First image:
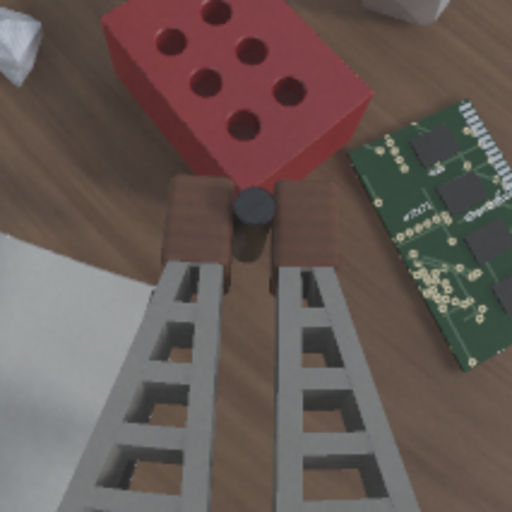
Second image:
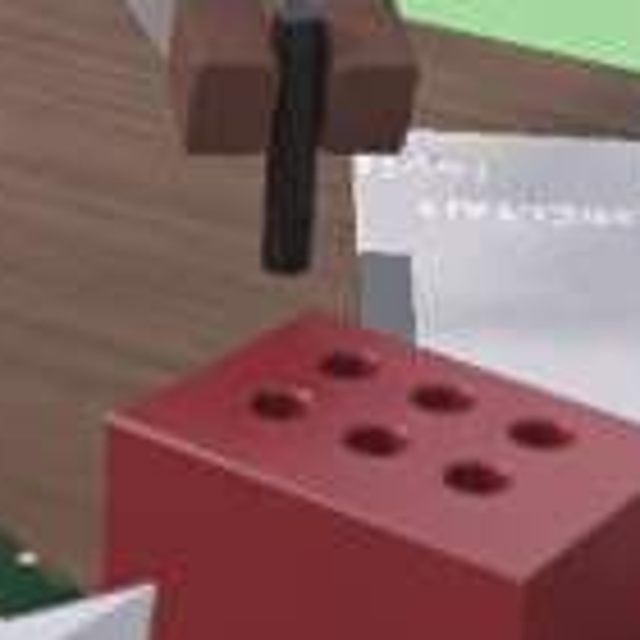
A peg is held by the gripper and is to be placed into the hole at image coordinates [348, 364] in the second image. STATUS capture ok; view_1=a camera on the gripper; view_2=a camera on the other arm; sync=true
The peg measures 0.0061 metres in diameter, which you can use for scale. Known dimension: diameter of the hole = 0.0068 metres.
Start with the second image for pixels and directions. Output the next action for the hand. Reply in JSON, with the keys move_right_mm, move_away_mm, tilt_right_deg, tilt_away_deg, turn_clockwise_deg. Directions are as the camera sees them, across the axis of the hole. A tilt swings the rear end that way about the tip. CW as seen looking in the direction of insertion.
{"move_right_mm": 7.6, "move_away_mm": -24.7, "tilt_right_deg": 0, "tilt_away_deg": 0, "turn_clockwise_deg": 0}
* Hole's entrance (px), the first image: (243, 124)
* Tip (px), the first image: (246, 248)
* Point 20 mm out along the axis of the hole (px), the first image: (247, 83)
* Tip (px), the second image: (286, 266)
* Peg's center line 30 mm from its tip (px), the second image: (299, 25)
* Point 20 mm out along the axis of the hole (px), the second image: (359, 194)
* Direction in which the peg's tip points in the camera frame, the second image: [-0.07, 0.94, 0.33]
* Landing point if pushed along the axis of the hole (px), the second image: (286, 268)
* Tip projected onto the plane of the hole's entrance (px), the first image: (246, 248)
